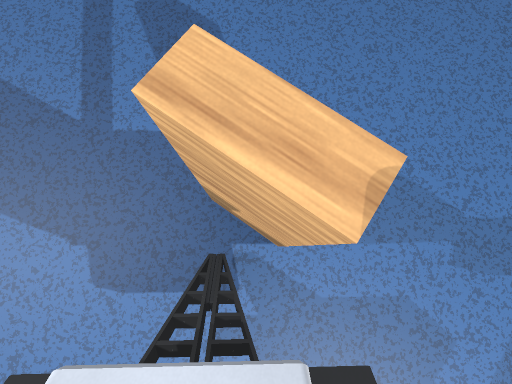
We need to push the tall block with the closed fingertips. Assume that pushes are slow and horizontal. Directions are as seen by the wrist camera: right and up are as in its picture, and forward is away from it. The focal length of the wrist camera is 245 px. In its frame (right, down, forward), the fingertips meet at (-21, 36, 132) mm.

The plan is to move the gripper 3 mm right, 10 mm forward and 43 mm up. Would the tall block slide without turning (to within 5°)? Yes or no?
No

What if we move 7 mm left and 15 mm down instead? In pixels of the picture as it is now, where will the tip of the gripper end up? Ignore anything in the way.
(204, 285)

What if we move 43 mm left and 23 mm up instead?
(137, 216)
